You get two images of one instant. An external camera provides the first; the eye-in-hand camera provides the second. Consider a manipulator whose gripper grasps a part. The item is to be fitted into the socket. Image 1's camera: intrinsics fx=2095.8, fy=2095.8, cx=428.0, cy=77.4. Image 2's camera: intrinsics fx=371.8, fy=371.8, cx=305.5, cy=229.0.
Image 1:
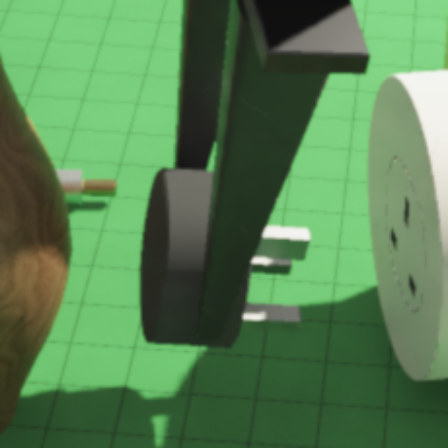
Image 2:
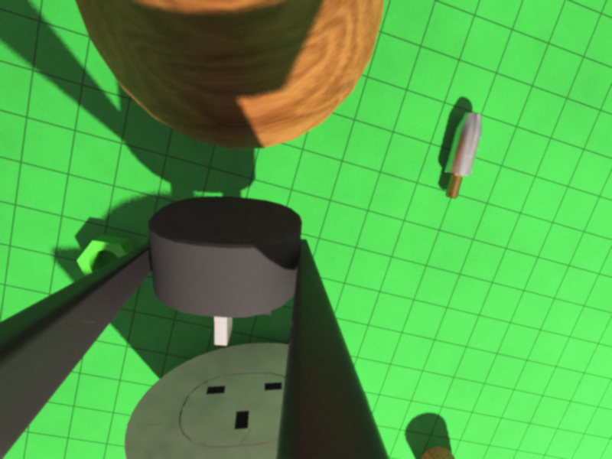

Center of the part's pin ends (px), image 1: (301, 265)
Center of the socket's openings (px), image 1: (404, 234)
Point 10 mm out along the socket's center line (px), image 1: (369, 237)
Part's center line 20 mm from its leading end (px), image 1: (229, 260)
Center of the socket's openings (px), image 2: (243, 404)
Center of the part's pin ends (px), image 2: (228, 325)
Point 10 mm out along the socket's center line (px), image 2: (242, 380)
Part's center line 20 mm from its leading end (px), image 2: (228, 275)
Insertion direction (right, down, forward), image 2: [0.00, 0.97, 0.23]
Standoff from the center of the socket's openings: 30 mm
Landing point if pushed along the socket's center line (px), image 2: (232, 398)
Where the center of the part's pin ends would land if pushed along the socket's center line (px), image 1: (407, 255)
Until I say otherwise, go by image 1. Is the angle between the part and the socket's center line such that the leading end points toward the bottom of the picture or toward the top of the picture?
Down
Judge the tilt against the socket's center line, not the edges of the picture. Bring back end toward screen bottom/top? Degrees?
Toward screen bottom, 9.1°
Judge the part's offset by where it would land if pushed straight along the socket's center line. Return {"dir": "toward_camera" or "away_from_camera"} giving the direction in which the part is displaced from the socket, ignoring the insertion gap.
{"dir": "toward_camera"}
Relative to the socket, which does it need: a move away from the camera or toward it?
away
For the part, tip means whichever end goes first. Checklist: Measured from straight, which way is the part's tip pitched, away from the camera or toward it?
The tip is pitched 2.2° away from the camera.
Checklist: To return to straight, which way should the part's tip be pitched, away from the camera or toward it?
The tip should be pitched 2.2° toward the camera.
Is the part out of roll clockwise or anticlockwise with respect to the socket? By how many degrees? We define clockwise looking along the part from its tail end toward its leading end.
Clockwise, 7.0°
